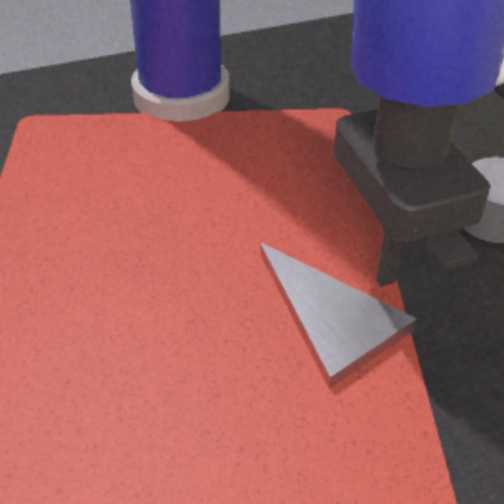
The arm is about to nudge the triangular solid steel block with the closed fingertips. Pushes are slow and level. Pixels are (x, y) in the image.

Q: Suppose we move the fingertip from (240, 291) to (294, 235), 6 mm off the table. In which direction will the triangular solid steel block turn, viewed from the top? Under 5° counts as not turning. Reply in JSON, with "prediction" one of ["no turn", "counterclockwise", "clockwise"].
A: {"prediction": "clockwise"}
